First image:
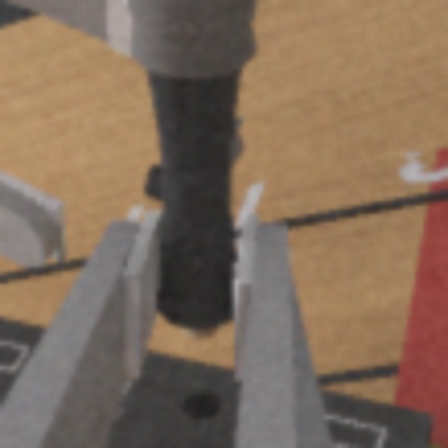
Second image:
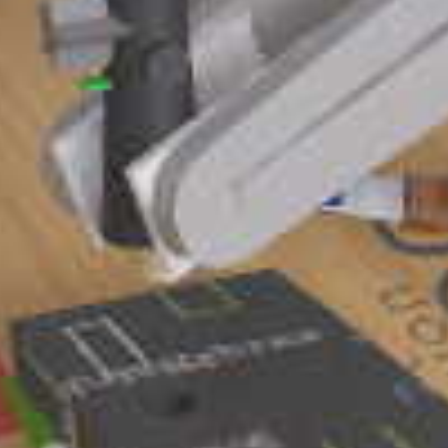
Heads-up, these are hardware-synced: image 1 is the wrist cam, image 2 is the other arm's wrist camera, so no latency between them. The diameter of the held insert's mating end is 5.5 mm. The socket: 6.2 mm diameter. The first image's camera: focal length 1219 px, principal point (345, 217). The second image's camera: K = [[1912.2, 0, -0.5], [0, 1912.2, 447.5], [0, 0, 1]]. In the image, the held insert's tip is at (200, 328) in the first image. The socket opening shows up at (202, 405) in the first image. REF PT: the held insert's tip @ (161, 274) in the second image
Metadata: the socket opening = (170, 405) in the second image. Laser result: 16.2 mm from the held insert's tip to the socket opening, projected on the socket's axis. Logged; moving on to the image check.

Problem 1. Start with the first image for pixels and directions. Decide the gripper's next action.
It's lined up and straight, so push it straight in.
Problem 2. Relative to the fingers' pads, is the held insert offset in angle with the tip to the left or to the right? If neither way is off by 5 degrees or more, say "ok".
ok
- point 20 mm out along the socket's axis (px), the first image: (200, 309)
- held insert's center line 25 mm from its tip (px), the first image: (197, 192)
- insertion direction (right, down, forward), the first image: [-0.05, 0.80, 0.59]
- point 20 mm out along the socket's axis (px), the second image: (159, 242)
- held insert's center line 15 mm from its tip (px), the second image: (152, 146)
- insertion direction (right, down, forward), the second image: [0.10, 0.90, 0.43]
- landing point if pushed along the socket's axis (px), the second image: (170, 405)
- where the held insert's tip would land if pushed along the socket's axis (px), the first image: (202, 405)
